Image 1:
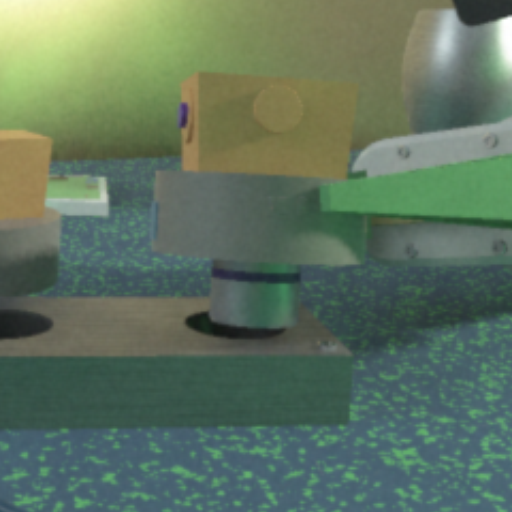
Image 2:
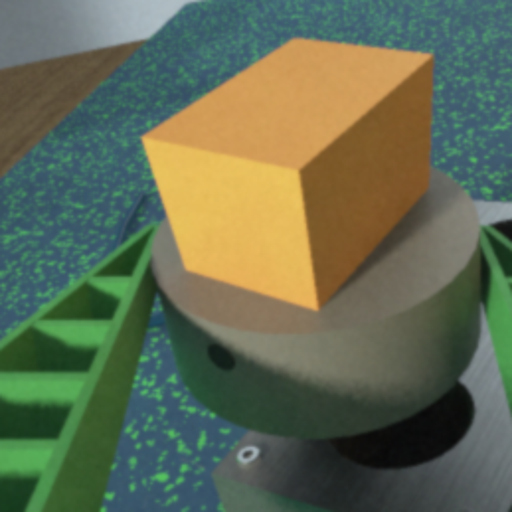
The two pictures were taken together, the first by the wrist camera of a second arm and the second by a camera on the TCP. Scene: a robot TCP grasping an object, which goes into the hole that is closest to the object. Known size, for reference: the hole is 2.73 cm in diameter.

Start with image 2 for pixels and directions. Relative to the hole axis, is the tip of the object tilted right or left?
Left
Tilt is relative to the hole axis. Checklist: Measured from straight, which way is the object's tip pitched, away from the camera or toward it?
The tip is pitched 7° away from the camera.
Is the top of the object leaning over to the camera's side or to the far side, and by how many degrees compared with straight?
To the camera's side, 7 degrees.
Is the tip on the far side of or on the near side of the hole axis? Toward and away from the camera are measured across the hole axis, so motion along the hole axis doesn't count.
Far side
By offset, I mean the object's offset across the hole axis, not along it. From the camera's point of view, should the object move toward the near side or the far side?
Toward the near side.
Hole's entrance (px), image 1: (235, 324)
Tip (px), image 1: (253, 322)
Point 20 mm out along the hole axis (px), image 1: (238, 255)
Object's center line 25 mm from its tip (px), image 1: (258, 230)
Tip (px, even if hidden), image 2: (335, 392)
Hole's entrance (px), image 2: (399, 414)
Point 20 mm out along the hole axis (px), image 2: (380, 330)
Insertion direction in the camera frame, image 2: [0.22, 0.90, 0.38]
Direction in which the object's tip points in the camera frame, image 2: [0.11, 0.87, 0.49]
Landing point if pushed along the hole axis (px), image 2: (339, 409)
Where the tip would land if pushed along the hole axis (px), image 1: (252, 337)
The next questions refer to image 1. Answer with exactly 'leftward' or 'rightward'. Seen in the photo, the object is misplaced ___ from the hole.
rightward
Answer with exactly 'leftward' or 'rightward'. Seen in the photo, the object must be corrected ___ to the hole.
leftward
